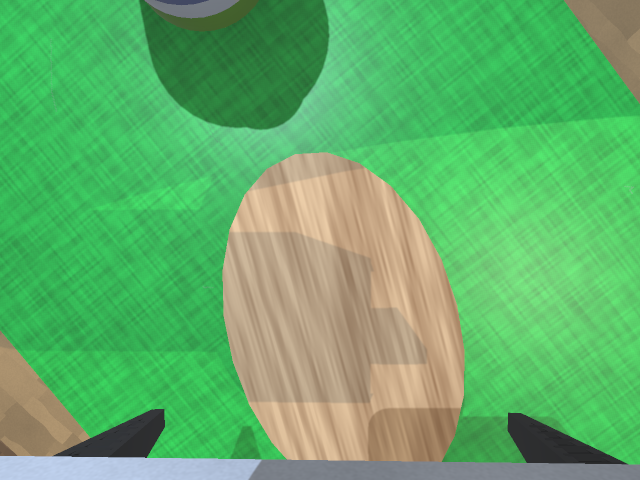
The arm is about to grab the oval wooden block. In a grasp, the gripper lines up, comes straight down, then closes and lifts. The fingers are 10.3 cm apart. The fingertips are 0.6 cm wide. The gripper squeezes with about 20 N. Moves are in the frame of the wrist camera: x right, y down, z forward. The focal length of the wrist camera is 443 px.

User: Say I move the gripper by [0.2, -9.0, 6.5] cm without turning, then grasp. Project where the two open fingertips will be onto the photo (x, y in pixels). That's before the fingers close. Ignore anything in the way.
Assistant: [219, 161] and [450, 159]

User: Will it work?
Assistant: No.

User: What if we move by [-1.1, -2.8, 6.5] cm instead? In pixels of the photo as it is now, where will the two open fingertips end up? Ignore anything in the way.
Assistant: [190, 297] and [420, 298]

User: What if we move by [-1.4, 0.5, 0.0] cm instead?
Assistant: [119, 435] and [461, 439]

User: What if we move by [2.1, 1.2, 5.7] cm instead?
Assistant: [258, 393] and [499, 395]
